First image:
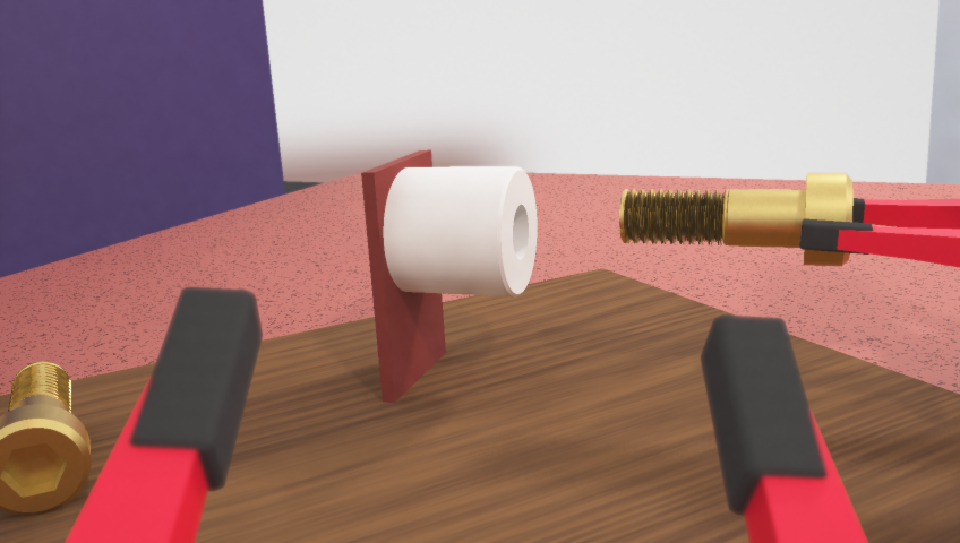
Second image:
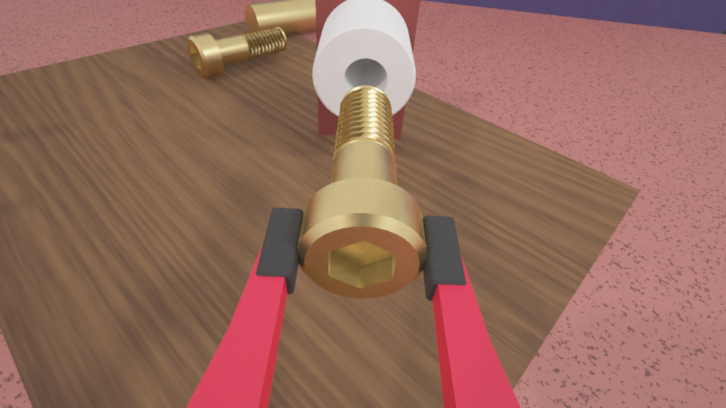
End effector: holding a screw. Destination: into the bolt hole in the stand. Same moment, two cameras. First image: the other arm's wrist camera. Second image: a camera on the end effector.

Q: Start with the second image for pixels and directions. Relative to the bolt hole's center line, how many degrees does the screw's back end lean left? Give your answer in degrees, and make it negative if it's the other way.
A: 0.0

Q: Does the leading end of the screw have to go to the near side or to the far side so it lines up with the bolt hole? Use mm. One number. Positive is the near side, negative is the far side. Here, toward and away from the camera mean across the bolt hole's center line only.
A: -6.6

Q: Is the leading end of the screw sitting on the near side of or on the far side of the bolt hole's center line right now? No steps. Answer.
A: Near side
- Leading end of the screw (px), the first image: [623, 216]
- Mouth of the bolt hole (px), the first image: [520, 232]
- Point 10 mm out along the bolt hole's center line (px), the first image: [547, 232]
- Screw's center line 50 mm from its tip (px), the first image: [771, 218]
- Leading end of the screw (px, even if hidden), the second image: [365, 108]
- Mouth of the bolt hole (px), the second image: [365, 79]
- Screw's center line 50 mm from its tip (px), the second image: [363, 196]
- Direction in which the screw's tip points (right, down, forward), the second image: [0.01, -0.67, 0.74]
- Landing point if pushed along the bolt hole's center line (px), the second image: [366, 66]
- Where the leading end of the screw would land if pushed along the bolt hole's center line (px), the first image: [520, 214]

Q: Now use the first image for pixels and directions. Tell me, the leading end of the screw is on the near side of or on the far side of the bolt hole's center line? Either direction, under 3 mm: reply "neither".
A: neither

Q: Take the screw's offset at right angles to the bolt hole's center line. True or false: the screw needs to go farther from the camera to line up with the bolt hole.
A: True
